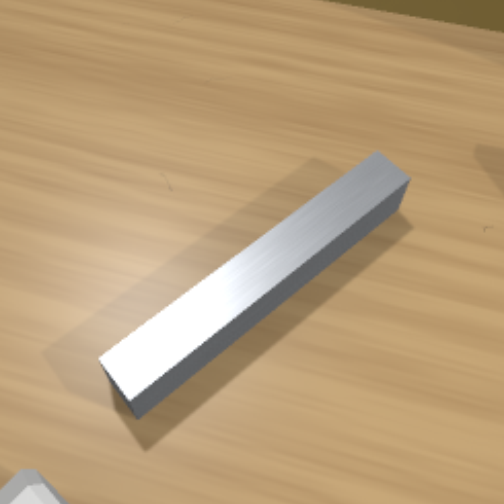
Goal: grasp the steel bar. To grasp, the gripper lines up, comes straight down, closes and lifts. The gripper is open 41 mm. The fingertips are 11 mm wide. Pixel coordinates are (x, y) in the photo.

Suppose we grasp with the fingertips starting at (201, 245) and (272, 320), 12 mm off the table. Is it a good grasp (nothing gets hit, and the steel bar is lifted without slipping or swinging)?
Yes.
